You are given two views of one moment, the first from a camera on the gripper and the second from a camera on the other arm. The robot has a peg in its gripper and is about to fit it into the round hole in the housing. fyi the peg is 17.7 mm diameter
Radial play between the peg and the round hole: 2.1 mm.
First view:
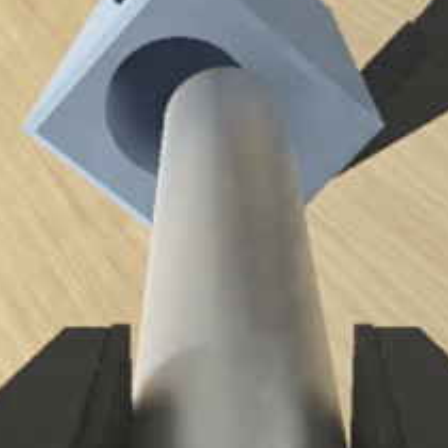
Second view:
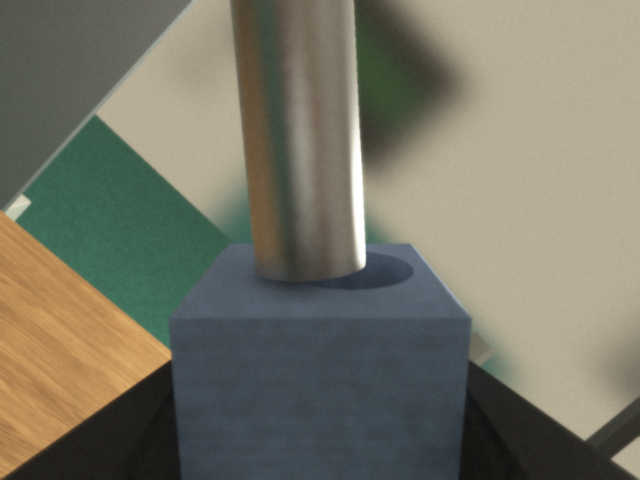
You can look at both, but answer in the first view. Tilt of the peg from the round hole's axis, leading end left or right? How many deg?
Left, 1°
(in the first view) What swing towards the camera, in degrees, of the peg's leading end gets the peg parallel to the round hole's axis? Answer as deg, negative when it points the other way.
-4
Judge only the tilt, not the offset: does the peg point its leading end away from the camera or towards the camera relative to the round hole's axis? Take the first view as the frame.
Towards
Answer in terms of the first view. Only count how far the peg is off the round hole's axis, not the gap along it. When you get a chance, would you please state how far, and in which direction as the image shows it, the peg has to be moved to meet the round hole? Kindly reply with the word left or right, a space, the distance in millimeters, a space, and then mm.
left 6.8 mm
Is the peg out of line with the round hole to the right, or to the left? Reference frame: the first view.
right
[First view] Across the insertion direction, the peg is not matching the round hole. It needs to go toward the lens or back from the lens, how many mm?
Toward the lens, 1.3 mm.
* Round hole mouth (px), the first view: (180, 109)
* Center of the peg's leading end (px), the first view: (226, 124)
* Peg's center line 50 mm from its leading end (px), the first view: (233, 334)
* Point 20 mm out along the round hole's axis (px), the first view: (172, 160)
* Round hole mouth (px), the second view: (347, 267)
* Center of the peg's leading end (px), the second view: (310, 265)
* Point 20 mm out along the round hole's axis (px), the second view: (349, 146)
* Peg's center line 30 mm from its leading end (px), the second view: (296, 69)
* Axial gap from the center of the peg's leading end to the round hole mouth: 1.2 mm
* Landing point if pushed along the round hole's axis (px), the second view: (310, 272)
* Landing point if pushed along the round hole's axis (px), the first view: (226, 121)
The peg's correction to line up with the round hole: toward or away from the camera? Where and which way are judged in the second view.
Away
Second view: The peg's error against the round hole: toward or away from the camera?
Toward
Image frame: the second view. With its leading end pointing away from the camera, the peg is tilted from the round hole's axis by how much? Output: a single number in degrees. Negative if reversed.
-2
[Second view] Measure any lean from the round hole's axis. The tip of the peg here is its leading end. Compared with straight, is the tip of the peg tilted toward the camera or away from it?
The tip is tilted 2° toward the camera.
